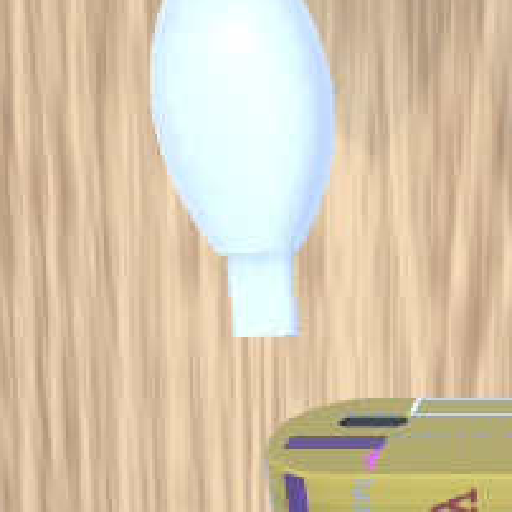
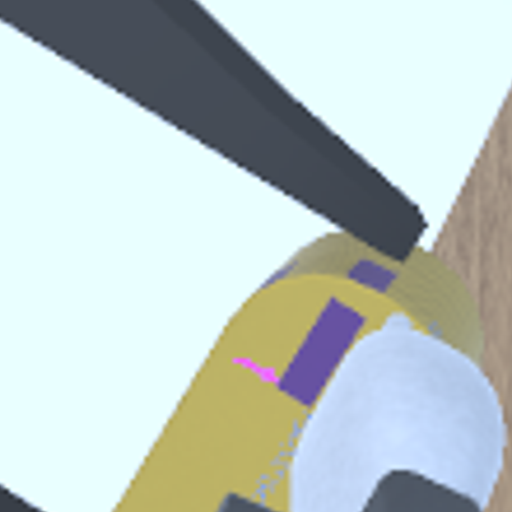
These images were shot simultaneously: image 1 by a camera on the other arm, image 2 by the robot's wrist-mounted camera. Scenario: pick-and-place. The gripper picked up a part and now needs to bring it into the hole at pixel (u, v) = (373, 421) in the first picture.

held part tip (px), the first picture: (266, 335)
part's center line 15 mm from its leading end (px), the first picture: (250, 162)
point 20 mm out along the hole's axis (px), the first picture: (352, 203)
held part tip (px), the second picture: (386, 345)
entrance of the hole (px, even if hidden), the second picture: (359, 409)
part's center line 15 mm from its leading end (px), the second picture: (393, 427)
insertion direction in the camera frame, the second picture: [0.04, -0.32, 0.95]
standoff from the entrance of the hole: 8.5 mm
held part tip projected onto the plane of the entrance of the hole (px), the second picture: (408, 315)
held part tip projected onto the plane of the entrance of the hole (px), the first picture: (277, 424)

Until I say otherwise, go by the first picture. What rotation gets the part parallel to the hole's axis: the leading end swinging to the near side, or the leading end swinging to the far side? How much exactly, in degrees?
far side, 14 deg

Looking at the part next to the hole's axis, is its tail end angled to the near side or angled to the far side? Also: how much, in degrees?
far side, 14 deg

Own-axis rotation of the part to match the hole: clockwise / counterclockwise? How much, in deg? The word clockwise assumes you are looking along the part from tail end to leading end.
clockwise, 3 deg

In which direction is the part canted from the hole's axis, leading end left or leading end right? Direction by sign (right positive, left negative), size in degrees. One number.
-1

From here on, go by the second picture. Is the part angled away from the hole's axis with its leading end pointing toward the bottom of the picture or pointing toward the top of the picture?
up

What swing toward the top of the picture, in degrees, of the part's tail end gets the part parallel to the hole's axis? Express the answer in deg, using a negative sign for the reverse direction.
5

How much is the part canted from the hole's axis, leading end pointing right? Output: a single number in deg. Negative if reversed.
-13

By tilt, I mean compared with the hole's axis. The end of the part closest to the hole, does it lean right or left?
It leans left.
